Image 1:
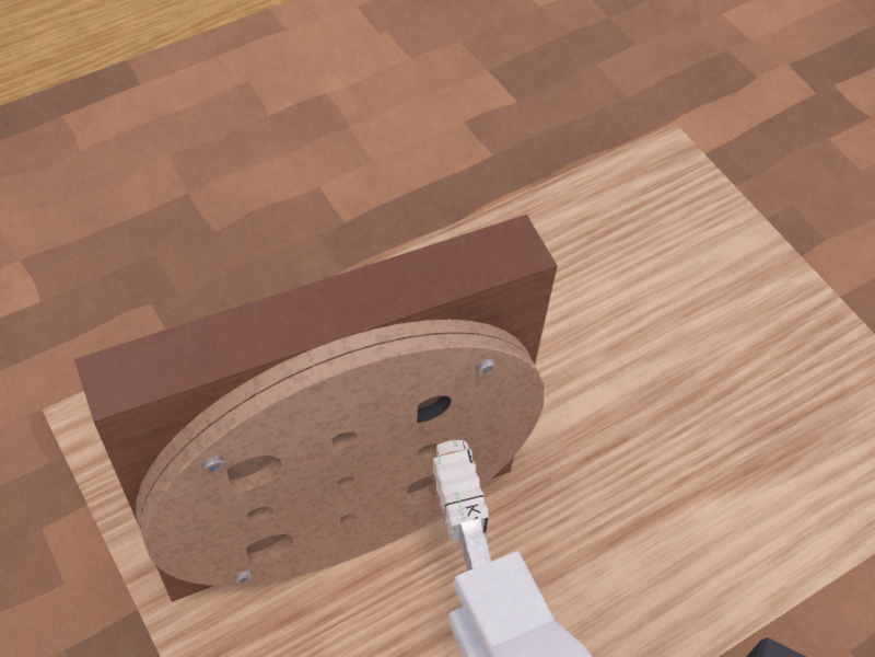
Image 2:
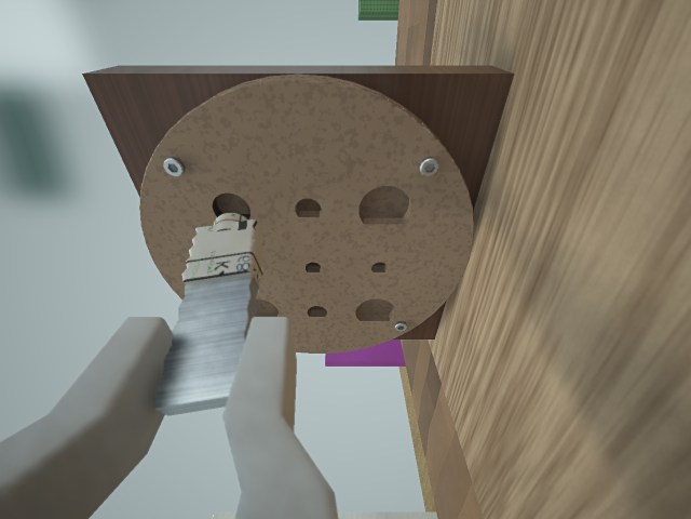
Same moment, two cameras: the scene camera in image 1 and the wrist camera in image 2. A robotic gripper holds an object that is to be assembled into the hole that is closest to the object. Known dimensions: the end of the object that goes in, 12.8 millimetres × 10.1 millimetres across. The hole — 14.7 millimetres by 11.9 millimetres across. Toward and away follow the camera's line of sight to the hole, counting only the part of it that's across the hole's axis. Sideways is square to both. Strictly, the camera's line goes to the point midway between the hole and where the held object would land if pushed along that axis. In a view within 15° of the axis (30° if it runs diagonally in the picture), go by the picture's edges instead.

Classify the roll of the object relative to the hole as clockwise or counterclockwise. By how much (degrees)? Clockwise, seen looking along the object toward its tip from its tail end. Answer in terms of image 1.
5° counterclockwise
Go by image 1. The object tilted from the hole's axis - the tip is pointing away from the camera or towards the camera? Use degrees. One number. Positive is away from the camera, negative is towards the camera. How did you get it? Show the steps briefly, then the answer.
If it were straight, the object would be seen about 67° from end-on
It's seen about 72° from end-on
Its tail end leans 72 - 67 = 5° away from the camera, so its tip points towards the camera
Final answer: -5
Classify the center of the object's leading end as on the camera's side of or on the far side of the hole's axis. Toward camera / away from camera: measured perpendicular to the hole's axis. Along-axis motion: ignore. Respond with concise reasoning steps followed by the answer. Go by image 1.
Image 1: tip at (447, 447), hole at (430, 409)
Image 2: tip at (233, 226), hole at (231, 210)
Let g be the gap along the axis, d the offset away from image 1's camera, and s the offset to the right in image 1
s ≈ -0.5 mm
In image 1 it looks 13.3 mm out along the axis: 0.9 g + 0.43 d = 13.3
In image 2 it looks 4.7 mm out along the axis: 0.58 g - 0.64 d - 0.51 s = 4.7
Solving: g = 12.6 mm, d = 4.5 mm
Final answer: far side
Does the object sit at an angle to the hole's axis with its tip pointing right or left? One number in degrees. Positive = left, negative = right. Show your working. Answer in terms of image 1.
Tip at (447, 447)
30 mm back along its center line: (471, 538)
If it were straight, that would be at (487, 529)
The difference has a component of 18.2 px left
At about 3.29 px/mm, that's 18.2 / 3.29 = 5.5 mm
Its tail end leans asin(5.5 / 30) = 11° that way, so its tip points right
Final answer: -11
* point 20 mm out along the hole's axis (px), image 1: (456, 461)
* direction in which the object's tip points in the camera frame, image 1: [-0.25, -0.88, 0.40]
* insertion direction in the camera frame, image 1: [-0.40, -0.78, 0.48]
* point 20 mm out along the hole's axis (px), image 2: (214, 239)
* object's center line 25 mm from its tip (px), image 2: (224, 281)
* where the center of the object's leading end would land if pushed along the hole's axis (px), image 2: (242, 208)
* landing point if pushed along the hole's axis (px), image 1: (431, 415)
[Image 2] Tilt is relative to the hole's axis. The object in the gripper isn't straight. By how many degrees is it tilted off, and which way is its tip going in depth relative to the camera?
3°, tip toward the camera
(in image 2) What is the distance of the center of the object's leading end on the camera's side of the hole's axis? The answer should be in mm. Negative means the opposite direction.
3.1
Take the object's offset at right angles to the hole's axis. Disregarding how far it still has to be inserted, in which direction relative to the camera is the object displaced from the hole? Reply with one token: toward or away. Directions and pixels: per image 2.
toward
